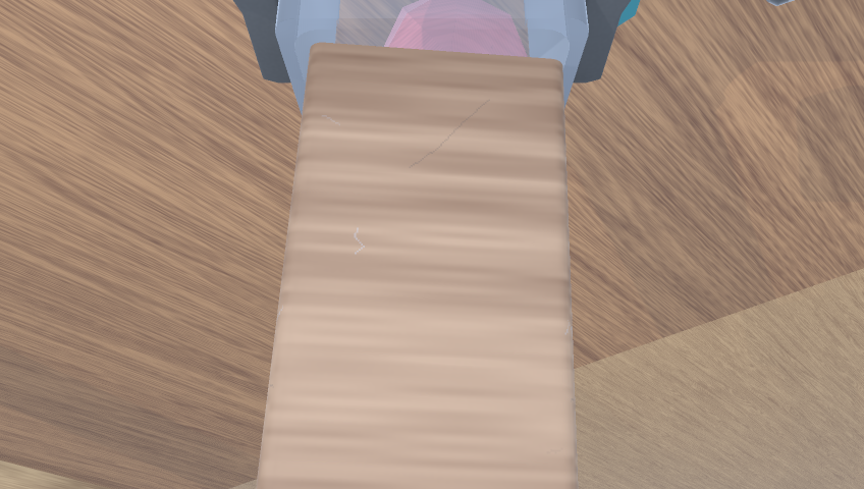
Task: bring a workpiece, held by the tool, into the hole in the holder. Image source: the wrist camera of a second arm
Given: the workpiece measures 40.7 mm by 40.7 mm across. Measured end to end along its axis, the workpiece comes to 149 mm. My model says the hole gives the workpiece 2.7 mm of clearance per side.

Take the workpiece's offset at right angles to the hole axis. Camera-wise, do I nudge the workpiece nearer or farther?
farther
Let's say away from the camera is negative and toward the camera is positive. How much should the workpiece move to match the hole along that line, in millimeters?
-3.2 mm
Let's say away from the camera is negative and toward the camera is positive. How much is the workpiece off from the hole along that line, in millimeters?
+3.2 mm
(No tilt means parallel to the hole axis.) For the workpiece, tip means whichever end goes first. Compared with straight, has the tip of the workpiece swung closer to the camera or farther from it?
closer
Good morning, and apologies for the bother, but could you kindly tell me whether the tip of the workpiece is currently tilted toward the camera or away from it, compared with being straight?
Toward
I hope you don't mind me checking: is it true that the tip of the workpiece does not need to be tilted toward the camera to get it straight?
Yes
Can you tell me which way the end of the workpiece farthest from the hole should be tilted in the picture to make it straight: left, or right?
Right
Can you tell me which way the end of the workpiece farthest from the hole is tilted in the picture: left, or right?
Left
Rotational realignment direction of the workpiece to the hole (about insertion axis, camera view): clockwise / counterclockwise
counterclockwise
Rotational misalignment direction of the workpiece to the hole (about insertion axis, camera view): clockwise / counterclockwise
clockwise
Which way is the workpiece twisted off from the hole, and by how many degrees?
Clockwise, 3.7°
